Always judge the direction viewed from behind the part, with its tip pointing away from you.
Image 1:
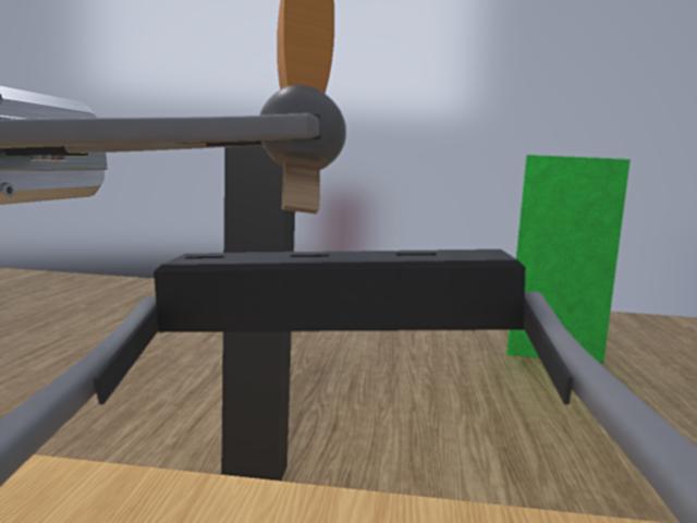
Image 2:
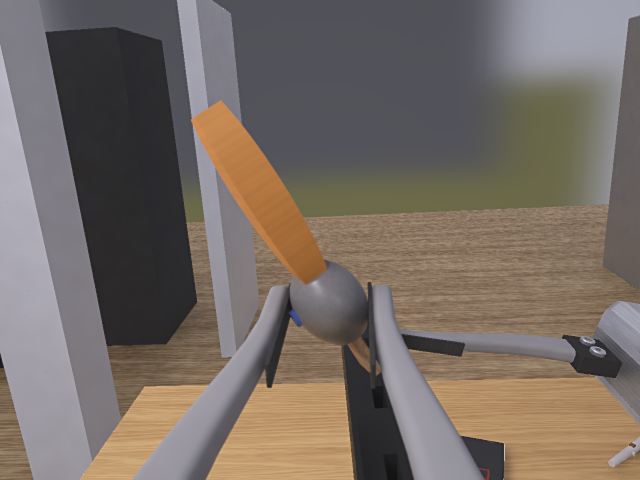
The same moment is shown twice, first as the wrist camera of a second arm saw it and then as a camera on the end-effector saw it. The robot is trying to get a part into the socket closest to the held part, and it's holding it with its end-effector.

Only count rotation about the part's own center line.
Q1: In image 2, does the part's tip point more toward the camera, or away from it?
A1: away

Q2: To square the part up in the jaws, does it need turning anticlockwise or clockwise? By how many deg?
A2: 28 degrees clockwise
